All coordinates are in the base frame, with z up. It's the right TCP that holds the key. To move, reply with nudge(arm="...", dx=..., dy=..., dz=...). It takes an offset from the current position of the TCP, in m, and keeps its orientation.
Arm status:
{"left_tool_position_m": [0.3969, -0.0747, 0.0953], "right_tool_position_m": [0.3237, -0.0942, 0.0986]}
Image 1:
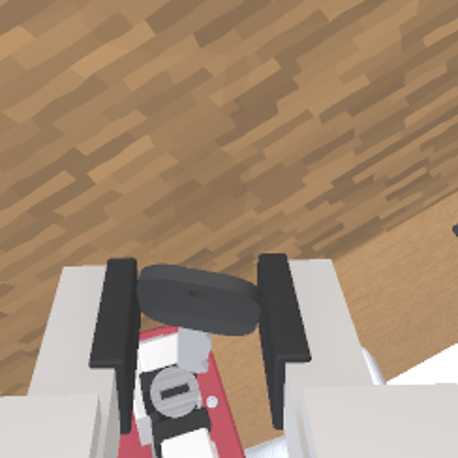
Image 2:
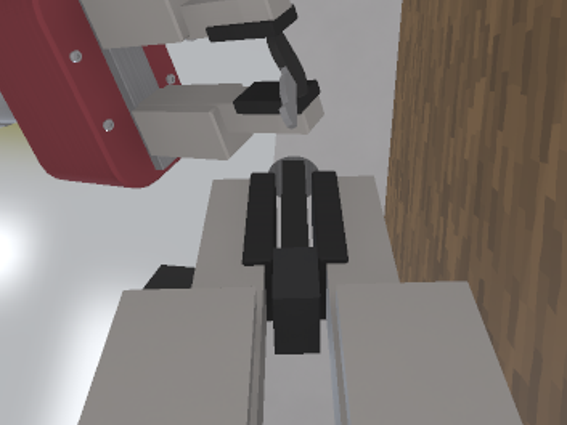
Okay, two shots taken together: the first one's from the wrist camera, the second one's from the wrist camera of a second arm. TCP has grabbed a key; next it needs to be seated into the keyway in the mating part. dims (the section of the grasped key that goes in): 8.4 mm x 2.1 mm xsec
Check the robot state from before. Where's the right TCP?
[0.3237, -0.0942, 0.0986]
